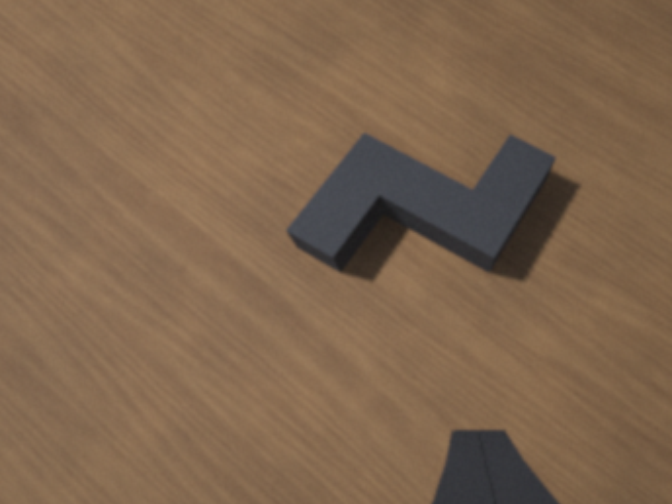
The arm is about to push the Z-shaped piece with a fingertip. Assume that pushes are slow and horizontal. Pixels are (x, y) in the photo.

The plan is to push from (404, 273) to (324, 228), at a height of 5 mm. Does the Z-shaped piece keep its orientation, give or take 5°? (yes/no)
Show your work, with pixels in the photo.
In the photo, it goes mostly left.
The center of mass is at (426, 202).
The push's line passes below the center of mass.
Pushing left, below the center of mass, turns it clockwise.
Answer: no
